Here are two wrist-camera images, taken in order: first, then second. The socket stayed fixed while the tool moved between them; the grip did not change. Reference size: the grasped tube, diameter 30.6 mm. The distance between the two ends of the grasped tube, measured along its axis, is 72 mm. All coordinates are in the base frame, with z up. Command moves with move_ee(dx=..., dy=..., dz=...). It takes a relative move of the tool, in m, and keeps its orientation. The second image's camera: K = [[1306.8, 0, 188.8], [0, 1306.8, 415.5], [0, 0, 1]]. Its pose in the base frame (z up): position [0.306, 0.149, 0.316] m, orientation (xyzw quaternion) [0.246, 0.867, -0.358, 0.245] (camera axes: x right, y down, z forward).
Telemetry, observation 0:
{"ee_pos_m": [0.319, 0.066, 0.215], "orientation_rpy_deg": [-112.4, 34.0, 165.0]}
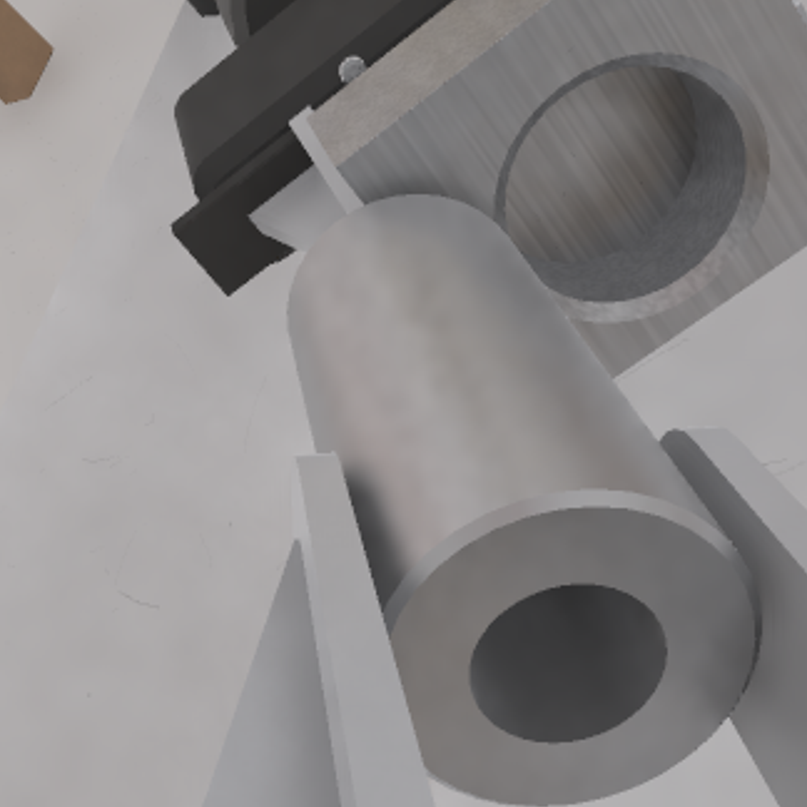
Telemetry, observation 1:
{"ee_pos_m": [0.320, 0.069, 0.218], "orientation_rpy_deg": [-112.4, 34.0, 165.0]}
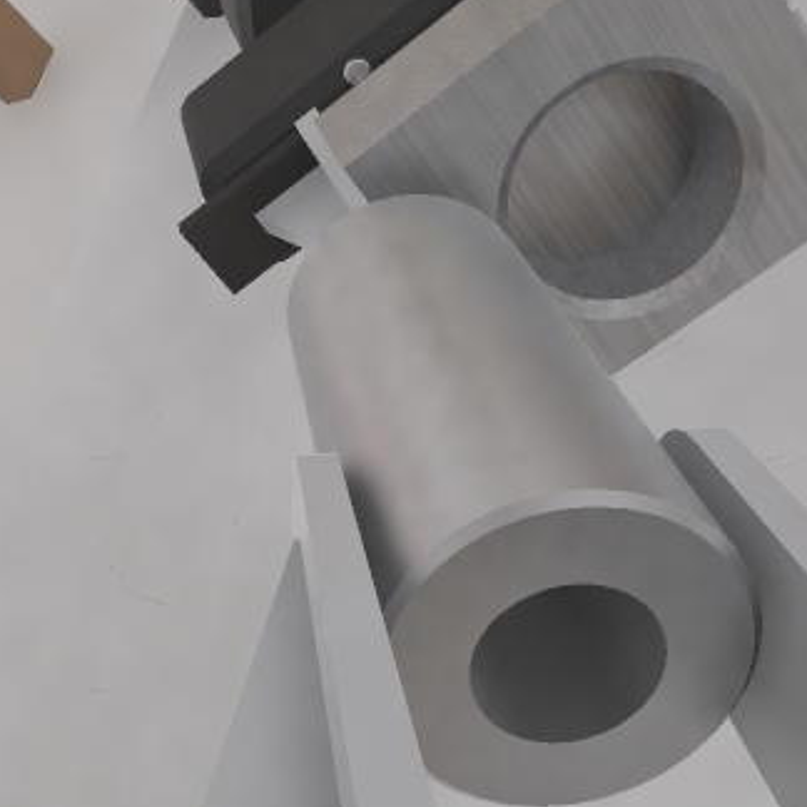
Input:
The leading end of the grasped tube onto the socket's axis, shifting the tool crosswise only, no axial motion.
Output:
move_ee(dx=-0.031, dy=0.003, dz=-0.010)

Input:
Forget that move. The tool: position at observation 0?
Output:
[0.319, 0.066, 0.215]

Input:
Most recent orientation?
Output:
[-112.4, 34.0, 165.0]

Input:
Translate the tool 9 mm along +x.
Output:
move_ee(dx=0.009, dy=0.000, dz=0.000)
